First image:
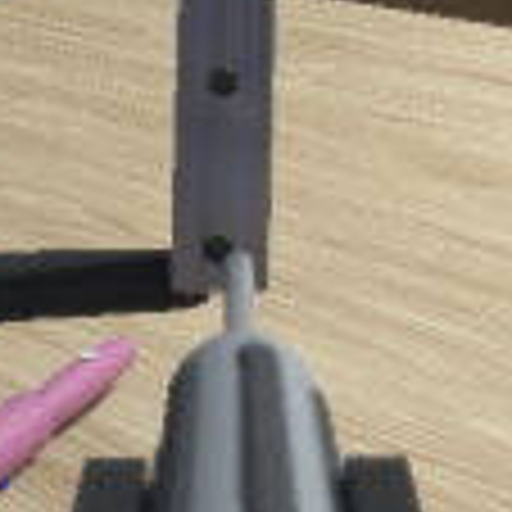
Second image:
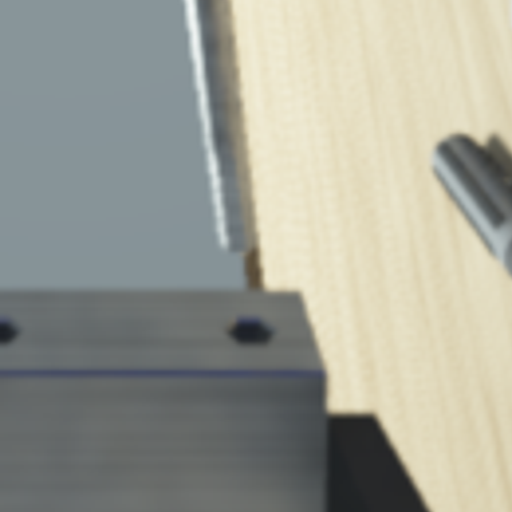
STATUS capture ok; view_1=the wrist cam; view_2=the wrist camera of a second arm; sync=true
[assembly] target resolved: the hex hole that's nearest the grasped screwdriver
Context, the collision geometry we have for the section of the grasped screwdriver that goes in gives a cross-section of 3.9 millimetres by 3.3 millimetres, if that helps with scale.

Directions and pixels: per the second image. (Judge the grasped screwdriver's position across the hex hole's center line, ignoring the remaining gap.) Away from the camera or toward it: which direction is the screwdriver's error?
Away from the camera.

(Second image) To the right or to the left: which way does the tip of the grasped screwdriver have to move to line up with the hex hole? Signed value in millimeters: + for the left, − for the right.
-1.1

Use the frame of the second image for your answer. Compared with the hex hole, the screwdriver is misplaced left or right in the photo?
Left

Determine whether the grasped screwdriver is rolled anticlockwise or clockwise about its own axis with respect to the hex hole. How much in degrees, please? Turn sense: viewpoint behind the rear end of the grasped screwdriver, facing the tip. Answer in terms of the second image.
Unclear from this view: somewhere between 29° clockwise and 11° anticlockwise. A closer look or another angle would help.

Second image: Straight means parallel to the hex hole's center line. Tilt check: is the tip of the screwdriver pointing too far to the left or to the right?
right
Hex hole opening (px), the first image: x=217, y=249
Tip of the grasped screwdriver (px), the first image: x=238, y=263
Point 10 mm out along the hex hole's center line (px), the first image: x=216, y=275
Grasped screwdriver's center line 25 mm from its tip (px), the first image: x=239, y=307
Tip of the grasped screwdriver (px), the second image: x=240, y=245
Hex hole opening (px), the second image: x=250, y=330
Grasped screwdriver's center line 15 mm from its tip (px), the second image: x=221, y=98
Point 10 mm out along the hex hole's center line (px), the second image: x=252, y=231
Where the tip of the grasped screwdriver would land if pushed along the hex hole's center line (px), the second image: x=239, y=312
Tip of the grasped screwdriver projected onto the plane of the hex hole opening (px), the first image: x=238, y=245

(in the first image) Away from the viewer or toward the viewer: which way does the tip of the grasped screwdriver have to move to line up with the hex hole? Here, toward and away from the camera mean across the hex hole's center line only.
Away

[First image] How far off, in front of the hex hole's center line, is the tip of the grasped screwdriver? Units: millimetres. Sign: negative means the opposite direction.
0.6
